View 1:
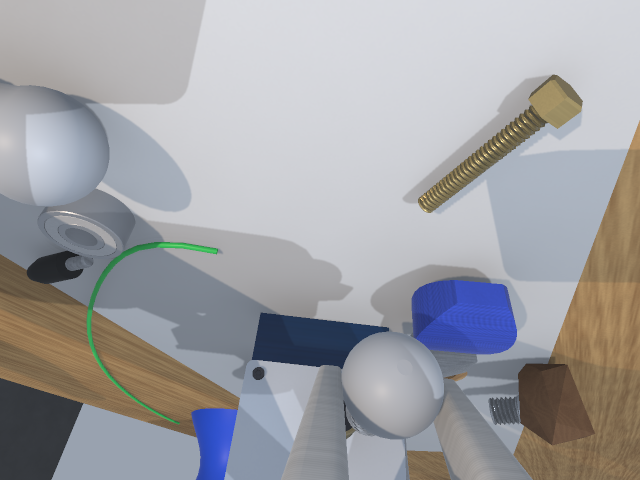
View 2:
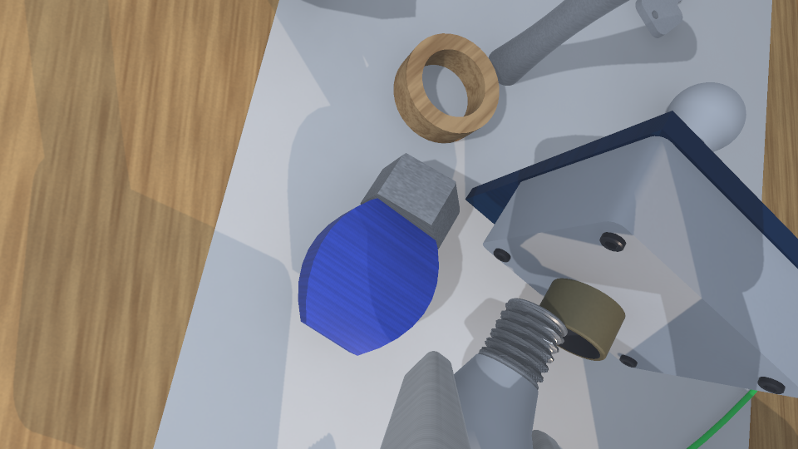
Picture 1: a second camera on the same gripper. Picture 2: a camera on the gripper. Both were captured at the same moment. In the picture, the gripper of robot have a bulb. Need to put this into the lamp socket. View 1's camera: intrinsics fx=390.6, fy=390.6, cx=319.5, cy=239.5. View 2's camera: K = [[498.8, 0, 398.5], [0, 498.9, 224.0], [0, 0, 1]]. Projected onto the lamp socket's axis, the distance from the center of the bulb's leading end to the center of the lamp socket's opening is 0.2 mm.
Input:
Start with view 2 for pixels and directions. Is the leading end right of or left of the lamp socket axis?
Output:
Left
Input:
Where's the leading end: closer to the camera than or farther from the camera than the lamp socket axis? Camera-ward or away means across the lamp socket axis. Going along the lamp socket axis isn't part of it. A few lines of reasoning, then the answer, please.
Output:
View 2: leading end at (537, 315), lamp socket at (566, 339)
View 1: leading end at (367, 411), lamp socket at (337, 406)
Let g be the gap along the axis, d the offset away from view 2's camera, and s the offset to the right in view 2
s ≈ -8.9 mm
In view 2 it looks -1.9 mm out along the axis: 0.96 g + 0.29 d + 0.01 s = -1.9
In view 1 it looks 10.3 mm across the axis (right is positive): -0.87 d - 0.5 s = 10.3
Solving: g = 0.1 mm, d = -6.7 mm
Final answer: Closer
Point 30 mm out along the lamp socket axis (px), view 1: (350, 382)
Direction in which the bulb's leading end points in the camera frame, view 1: [-0.09, 0.58, 0.81]
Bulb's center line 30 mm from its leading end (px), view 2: (479, 421)
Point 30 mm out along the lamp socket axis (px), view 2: (512, 444)
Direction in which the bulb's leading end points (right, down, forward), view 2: [0.54, -0.78, 0.31]
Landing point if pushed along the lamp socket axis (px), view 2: (538, 315)
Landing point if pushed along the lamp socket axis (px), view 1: (367, 411)
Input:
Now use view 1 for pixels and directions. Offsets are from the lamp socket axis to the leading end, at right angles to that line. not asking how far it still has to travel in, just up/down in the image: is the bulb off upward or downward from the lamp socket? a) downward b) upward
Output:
a
